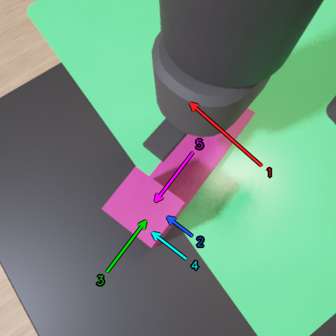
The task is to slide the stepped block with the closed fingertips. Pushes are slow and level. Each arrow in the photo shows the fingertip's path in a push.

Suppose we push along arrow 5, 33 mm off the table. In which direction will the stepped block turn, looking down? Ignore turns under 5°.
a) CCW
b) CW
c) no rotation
c
